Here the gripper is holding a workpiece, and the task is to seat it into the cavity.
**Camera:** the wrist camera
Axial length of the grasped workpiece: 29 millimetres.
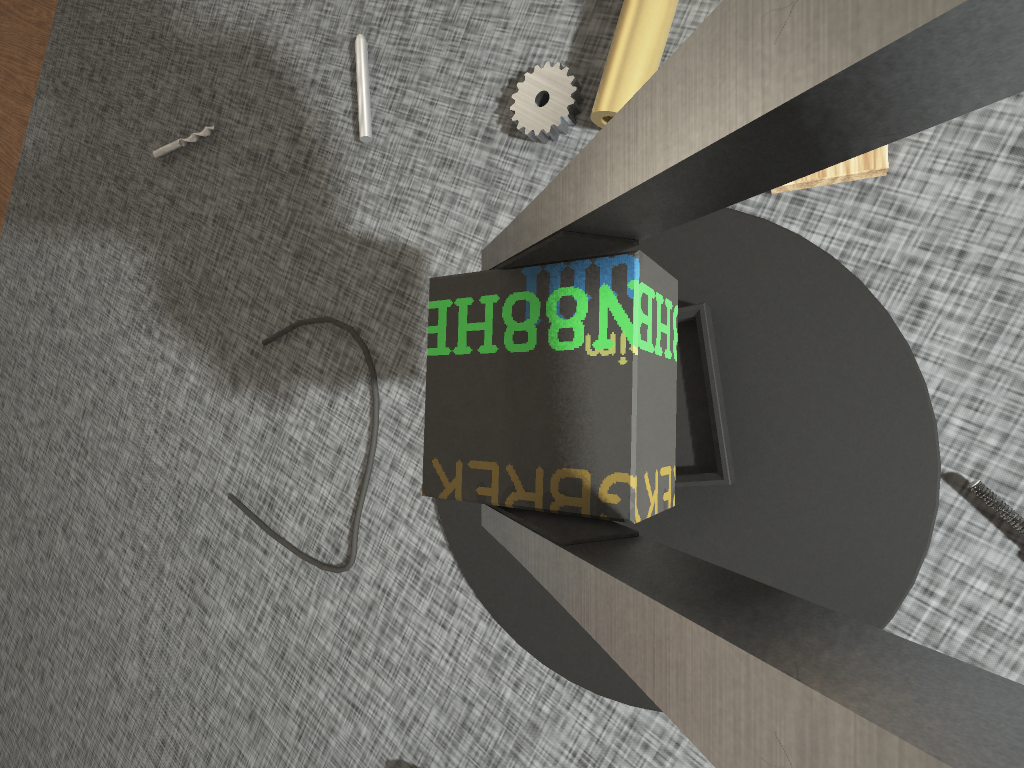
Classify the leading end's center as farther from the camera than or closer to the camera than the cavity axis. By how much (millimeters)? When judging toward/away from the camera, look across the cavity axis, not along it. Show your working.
Leading end at [575, 392], cavity at [627, 404]
Gap along the axis ≈ 68.7 mm
Pushed straight in, it lands at [646, 397]
Its miss has a component of 18.4 px closer to the camera
Scale that way ≈ 2.67 px/mm
Offset = 18.4 / 2.67 = 6.9 mm
Final answer: 6.9 mm closer
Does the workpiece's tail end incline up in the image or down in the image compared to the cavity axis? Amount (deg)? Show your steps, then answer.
Leading end at [575, 392]
20 mm back along its center line: [537, 387]
If it were straight, that would be at [541, 389]
The difference has a component of 1.4 px up in the image
At about 4.39 px/mm, that's 1.4 / 4.39 = 0.3 mm
Its tail end leans asin(0.3 / 20) = 1° that way, so its leading end points down in the image
Final answer: 1° up
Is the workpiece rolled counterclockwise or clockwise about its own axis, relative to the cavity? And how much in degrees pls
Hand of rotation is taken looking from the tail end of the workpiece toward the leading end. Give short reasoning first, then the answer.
Across its leading end, its midline runs from [572, 491] to [577, 294]
Matched to the cavity, that would run from [586, 491] to [564, 296]
So it's rolled about 8° clockwise
Final answer: 8° clockwise
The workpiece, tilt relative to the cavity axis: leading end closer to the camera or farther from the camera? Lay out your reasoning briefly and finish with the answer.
Leading end at [575, 392]
20 mm back along its center line: [537, 387]
If it were straight, that would be at [541, 389]
The difference has a component of 4.1 px farther from the camera
At about 3.96 px/mm, that's 4.1 / 3.96 = 1.0 mm
Its tail end leans asin(1.0 / 20) = 3° that way, so its leading end points closer to the camera
Final answer: closer
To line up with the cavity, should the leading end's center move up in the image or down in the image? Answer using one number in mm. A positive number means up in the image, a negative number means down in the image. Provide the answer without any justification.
-2.7
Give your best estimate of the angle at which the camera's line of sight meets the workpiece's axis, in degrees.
25
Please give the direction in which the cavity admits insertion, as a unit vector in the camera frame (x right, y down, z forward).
[0.48, 0.04, 0.88]
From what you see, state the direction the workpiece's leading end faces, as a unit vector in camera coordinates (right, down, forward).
[0.52, 0.06, 0.85]
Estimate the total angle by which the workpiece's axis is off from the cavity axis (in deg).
3
